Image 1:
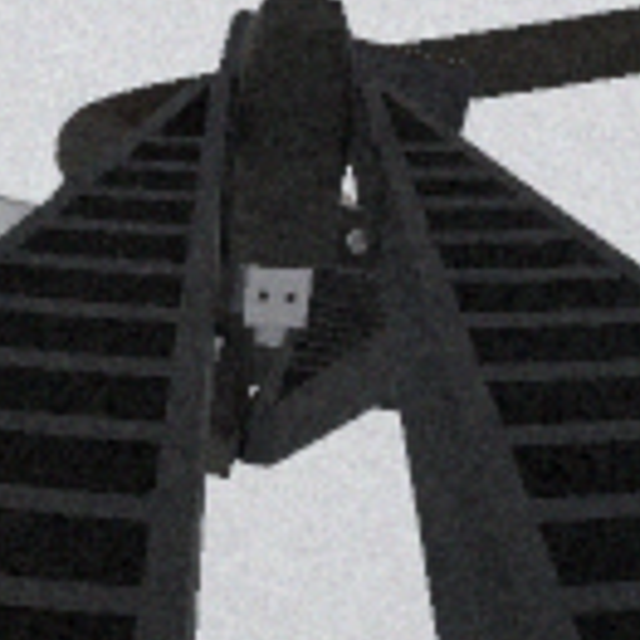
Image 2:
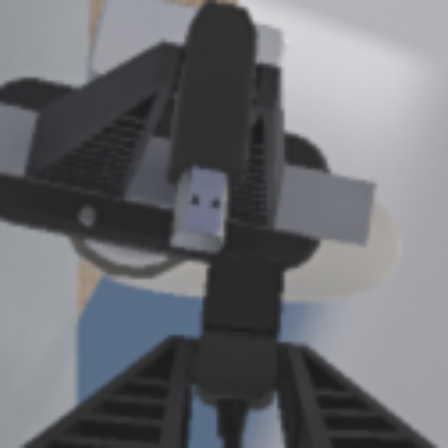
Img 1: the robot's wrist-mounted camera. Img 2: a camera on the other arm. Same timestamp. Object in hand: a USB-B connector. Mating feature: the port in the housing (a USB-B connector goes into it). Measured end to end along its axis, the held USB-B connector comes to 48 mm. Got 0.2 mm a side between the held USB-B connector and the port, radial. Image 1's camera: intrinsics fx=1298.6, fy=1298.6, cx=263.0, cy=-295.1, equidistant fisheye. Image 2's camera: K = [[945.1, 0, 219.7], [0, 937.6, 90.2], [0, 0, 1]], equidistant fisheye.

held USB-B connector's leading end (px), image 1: [274, 307]
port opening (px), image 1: [198, 335]
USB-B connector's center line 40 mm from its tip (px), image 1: [298, 68]
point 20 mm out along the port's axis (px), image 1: [201, 225]
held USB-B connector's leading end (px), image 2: [197, 241]
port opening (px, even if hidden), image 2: [247, 268]
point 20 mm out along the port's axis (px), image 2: [257, 167]
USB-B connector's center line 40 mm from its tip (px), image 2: [220, 47]
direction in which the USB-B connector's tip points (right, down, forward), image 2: [-0.09, 0.83, -0.55]
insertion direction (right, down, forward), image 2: [-0.11, 0.83, -0.55]
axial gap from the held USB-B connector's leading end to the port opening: 1.1 mm
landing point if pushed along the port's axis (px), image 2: [197, 247]
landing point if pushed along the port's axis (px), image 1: [274, 312]

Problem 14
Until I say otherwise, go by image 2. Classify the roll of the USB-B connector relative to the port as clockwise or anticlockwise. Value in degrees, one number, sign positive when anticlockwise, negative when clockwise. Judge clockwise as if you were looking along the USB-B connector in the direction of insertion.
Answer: 13.6

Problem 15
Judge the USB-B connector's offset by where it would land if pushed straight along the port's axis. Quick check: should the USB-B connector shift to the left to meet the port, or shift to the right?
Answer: It should shift to the right.

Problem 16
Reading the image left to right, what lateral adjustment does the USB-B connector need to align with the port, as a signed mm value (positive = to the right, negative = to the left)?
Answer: +8.8 mm

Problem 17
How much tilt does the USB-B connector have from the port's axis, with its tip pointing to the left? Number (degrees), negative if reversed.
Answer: -0.8

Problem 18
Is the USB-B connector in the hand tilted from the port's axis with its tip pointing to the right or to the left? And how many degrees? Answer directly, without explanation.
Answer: right, 0.8 degrees

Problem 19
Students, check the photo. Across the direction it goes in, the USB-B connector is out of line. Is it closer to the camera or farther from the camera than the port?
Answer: Closer
